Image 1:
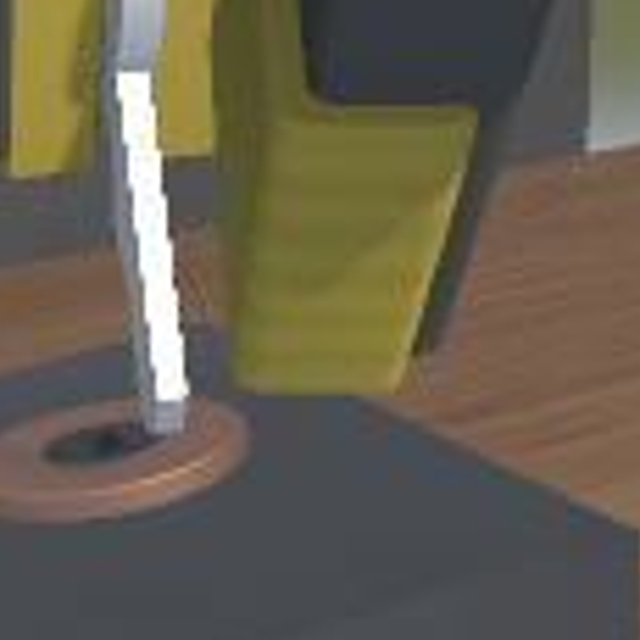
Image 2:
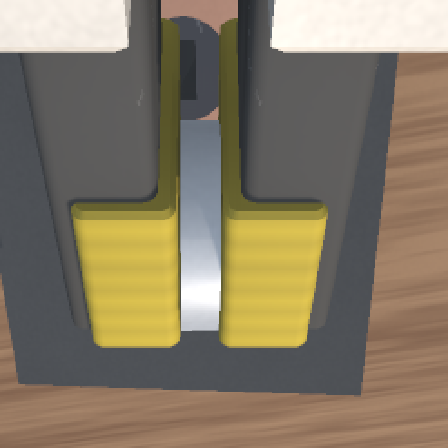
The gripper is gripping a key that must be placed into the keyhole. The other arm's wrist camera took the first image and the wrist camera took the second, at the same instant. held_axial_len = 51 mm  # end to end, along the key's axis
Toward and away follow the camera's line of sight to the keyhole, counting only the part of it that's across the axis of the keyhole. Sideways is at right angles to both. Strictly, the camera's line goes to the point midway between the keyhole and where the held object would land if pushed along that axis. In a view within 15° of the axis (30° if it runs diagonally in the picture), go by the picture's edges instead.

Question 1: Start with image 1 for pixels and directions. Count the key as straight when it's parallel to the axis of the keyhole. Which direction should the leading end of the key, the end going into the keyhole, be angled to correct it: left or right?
right
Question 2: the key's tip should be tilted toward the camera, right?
no
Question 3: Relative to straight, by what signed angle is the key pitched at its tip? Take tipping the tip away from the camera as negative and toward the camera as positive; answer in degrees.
+16°
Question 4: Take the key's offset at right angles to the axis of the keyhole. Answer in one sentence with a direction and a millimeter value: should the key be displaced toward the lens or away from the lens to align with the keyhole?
It should be displaced 15.6 mm away from the lens.
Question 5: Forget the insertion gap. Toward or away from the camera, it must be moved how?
Away from the camera
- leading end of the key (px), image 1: (165, 431)
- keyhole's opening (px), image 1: (102, 442)
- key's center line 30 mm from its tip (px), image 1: (124, 98)
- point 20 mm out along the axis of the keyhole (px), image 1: (68, 248)
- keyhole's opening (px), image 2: (184, 70)
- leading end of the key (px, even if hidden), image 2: (194, 206)
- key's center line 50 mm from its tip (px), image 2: (201, 237)
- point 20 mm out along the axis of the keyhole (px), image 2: (165, 106)
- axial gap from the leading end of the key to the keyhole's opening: 4.8 mm
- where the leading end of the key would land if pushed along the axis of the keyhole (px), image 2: (197, 195)
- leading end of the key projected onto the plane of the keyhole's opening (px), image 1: (173, 480)
